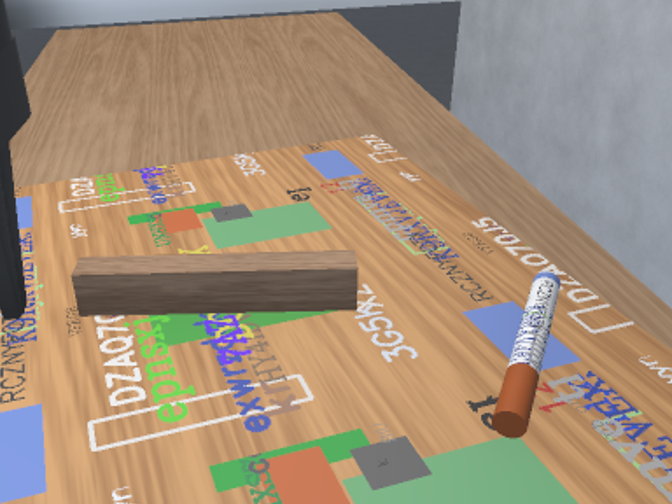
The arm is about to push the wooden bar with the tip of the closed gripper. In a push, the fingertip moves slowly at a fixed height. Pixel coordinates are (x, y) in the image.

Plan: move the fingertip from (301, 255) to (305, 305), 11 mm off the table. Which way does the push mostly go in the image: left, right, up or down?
down

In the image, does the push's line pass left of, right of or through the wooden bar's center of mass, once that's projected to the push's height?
Right of it

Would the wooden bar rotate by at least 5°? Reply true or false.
true
